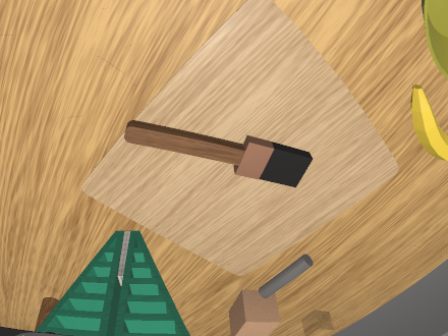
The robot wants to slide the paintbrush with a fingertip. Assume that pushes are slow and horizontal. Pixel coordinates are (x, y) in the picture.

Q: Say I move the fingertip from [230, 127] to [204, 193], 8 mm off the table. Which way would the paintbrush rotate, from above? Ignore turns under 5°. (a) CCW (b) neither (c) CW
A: a
